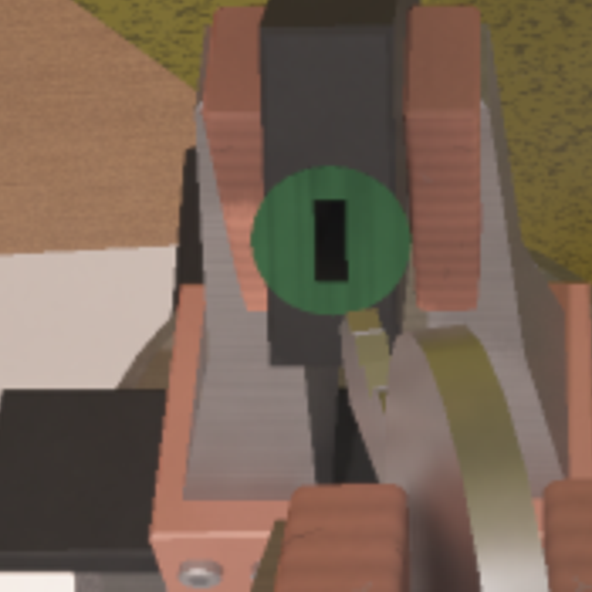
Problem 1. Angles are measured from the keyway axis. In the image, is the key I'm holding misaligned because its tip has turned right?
No

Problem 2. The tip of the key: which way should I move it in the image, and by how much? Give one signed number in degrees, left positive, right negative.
-13°

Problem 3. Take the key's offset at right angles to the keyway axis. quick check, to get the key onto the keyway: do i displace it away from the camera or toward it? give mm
away from the camera, 0.9 mm

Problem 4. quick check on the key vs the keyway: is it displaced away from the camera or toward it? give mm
toward the camera, 0.9 mm

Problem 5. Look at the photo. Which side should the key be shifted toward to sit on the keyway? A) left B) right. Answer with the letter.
A

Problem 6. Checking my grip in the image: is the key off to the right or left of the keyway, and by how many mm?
Right, 3.0 mm

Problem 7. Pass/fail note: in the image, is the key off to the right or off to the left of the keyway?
Off to the right

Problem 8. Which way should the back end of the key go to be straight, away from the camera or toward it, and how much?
Away from the camera, 7 degrees.
